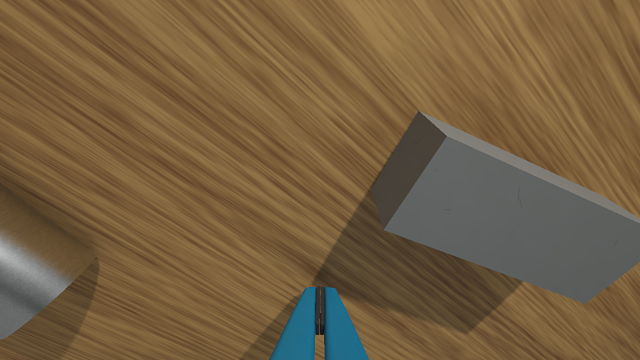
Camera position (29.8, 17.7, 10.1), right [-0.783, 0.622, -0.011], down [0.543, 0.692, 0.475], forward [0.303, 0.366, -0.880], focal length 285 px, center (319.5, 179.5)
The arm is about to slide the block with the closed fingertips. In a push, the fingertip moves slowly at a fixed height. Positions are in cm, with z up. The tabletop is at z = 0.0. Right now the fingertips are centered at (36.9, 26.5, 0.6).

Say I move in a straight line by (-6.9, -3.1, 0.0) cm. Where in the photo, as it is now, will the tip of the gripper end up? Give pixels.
(415, 167)

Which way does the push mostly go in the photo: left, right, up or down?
up

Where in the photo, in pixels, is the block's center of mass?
(505, 210)

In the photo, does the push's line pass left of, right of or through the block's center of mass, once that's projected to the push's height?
Left of it

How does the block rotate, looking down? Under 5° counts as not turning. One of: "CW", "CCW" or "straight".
CW

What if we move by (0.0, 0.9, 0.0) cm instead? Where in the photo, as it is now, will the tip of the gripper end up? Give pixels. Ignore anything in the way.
(331, 301)

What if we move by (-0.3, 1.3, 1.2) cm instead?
(342, 326)
